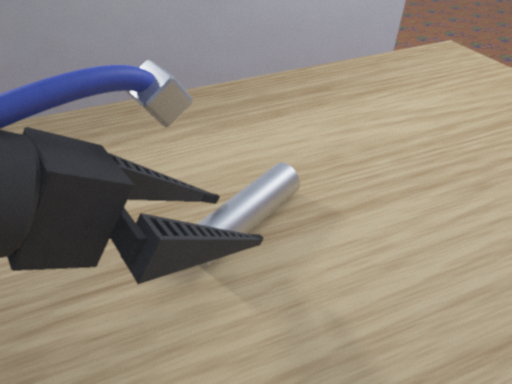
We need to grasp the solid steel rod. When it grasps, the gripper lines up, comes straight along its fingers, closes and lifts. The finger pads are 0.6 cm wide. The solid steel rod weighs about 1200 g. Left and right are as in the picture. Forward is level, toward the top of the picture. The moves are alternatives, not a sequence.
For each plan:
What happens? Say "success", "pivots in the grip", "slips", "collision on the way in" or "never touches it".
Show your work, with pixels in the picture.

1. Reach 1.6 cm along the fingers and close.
Open fingertips: (229, 202) and (268, 238)
Their height above the table: 2.8 cm
Way in: a finger hits the solid steel rod at (222, 204).
Answer: collision on the way in

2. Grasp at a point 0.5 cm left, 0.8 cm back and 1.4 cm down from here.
Open fingertips: (214, 216) and (252, 255)
Their height above the table: 2.4 cm
Way in: a finger hits the solid steel rod at (203, 219).
Answer: collision on the way in
